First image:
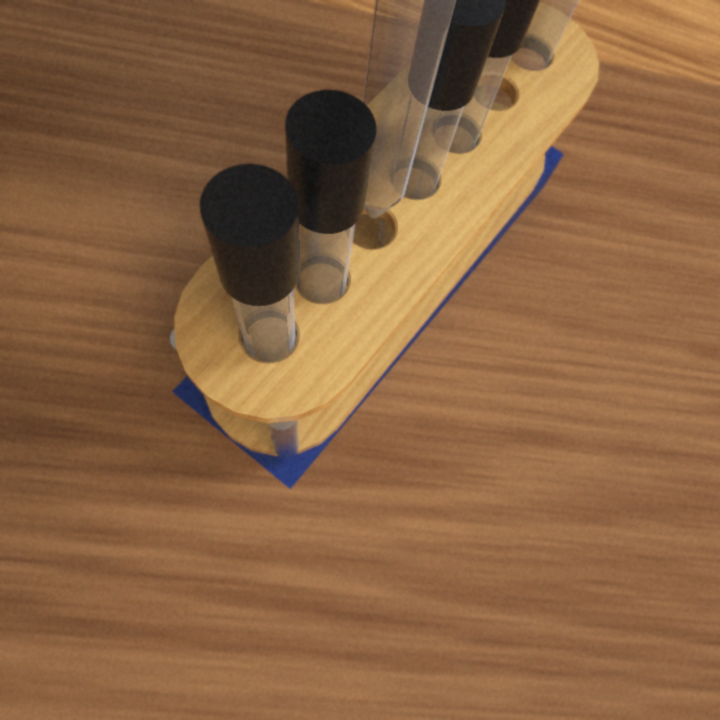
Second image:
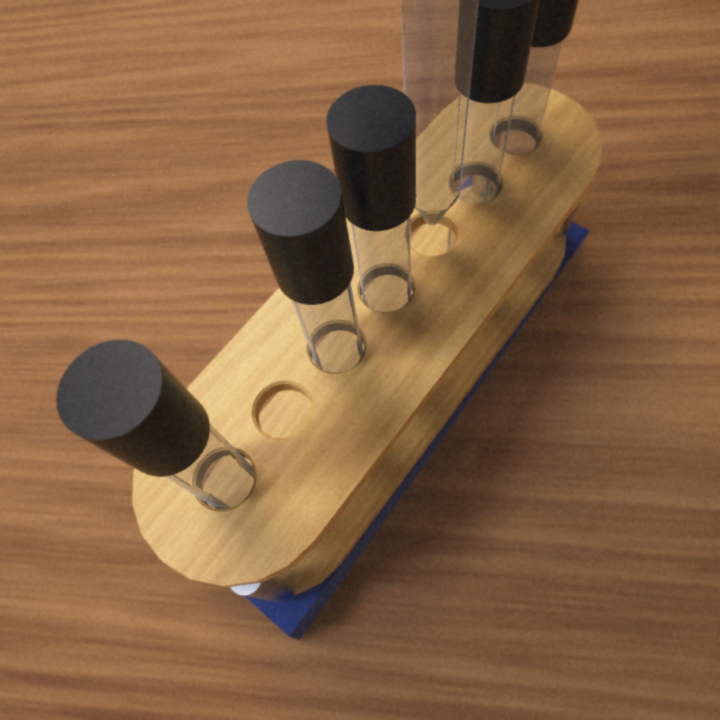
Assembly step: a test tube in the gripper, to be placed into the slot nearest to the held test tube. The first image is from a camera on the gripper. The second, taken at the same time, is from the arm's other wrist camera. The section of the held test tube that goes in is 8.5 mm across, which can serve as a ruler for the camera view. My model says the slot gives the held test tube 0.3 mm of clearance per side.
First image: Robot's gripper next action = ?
It's lined up and straight, so slide it straight in.
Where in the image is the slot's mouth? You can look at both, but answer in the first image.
(370, 225)
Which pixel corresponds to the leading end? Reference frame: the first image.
(373, 212)
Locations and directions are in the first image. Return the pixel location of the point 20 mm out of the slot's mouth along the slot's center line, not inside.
(384, 150)
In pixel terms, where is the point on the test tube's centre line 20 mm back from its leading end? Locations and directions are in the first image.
(389, 132)
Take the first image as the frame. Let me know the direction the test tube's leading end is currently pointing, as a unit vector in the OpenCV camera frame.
[-0.09, 0.33, 0.94]
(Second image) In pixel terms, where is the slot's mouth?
(432, 232)
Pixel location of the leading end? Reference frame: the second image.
(432, 220)
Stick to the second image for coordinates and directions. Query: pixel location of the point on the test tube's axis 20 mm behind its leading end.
(435, 130)
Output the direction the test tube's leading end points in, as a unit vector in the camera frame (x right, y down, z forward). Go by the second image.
[0.09, 0.41, 0.91]
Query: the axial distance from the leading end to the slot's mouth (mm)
3.8
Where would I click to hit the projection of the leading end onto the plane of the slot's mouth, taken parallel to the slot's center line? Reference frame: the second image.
(431, 233)
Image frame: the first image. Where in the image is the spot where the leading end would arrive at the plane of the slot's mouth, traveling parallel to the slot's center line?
(371, 224)
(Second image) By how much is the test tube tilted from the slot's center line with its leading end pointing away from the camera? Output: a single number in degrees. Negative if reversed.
0
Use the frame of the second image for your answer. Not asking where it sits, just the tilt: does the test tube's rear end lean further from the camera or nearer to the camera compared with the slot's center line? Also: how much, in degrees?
0°
